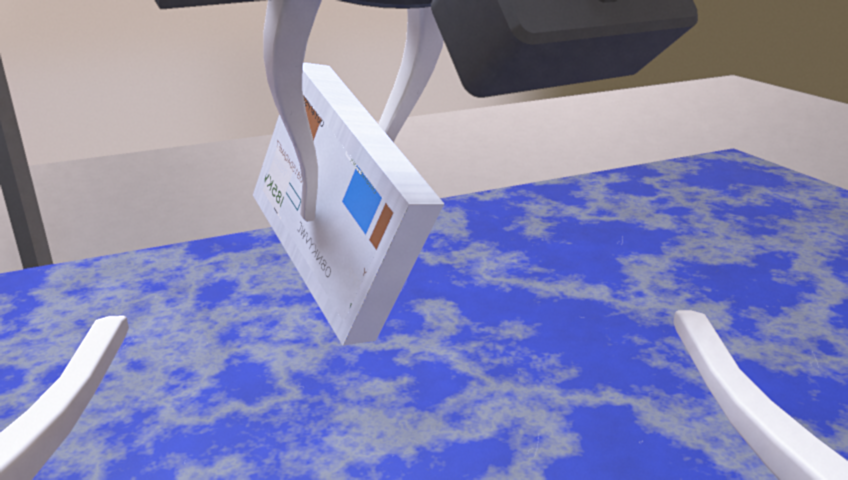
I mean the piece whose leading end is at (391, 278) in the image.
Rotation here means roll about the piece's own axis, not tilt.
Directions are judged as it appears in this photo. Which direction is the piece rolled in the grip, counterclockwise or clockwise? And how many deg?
clockwise, 15°
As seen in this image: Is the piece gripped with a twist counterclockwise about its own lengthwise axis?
no
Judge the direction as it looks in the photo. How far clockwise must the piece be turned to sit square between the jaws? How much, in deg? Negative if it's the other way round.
-15
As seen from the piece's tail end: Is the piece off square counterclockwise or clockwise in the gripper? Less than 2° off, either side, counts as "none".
counterclockwise
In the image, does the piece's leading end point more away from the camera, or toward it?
toward
